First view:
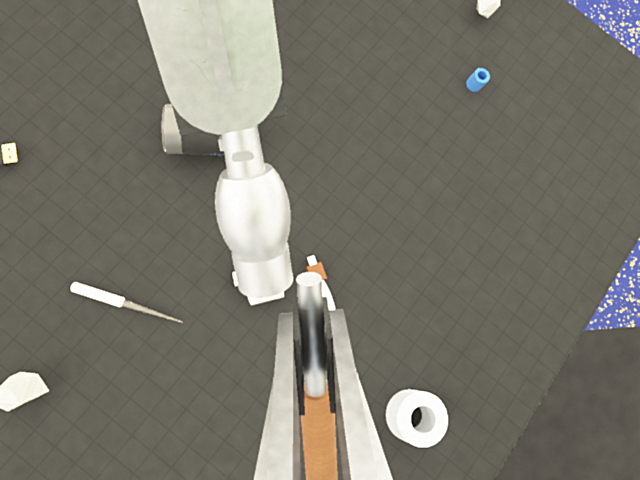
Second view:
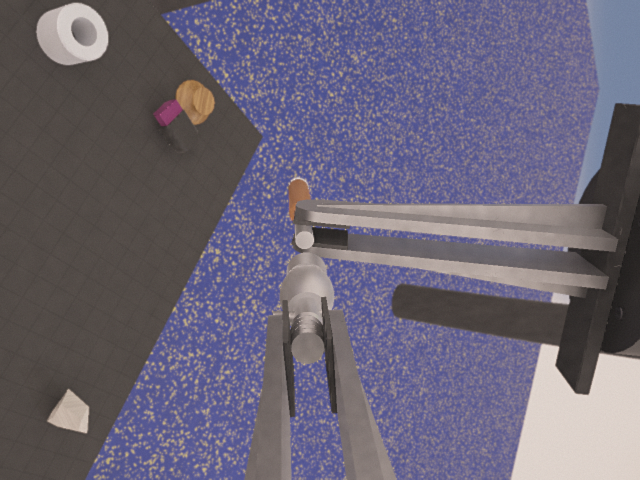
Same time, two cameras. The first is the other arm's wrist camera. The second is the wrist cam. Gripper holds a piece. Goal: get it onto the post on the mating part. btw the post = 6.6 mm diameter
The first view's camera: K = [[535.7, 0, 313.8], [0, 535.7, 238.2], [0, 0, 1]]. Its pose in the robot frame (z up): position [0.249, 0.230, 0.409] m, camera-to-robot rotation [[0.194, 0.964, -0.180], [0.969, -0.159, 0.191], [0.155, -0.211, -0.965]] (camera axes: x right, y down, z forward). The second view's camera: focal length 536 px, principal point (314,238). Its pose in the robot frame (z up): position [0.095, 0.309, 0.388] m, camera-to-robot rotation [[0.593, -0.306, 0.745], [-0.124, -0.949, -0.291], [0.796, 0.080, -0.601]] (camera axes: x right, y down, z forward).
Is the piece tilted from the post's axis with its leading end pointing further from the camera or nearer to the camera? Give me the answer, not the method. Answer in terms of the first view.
nearer
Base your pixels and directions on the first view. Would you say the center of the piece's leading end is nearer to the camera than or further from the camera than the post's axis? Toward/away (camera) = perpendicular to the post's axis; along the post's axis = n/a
nearer
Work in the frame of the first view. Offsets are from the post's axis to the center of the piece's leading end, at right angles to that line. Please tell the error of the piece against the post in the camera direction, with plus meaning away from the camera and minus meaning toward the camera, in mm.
-0.9 mm
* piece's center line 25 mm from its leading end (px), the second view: (306,301)
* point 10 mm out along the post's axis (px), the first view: (306,245)
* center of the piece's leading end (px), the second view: (306,270)
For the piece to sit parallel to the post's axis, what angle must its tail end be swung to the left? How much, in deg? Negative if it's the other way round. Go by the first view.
-3.1
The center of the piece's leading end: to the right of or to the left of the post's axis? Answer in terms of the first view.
left
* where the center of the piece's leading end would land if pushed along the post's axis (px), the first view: (266,284)
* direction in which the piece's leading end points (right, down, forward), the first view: [0.11, 0.88, 0.45]
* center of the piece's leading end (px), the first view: (265,283)
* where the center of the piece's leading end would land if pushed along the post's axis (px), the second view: (306,270)
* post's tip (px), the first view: (309,278)
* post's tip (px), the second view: (304,240)
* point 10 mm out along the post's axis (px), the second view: (305,248)
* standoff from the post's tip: 0.5 mm
